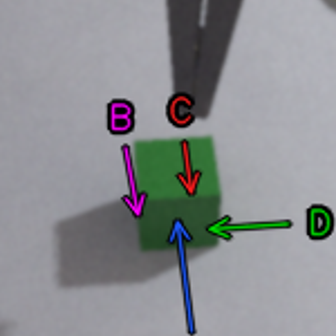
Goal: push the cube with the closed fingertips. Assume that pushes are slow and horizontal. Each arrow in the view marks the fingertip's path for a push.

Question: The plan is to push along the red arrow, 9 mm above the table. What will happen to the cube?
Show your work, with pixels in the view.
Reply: The push goes from (184, 142) to (191, 192).
In the view, it goes mostly down.
The center of mass is at (176, 193). Projected to the push's height, it's at (176, 206).
The push's line passes right of the center of mass.
Pushing down, right of the center of mass, turns it clockwise.
Answer: It slides, and turns clockwise by about 20° (seen from above).
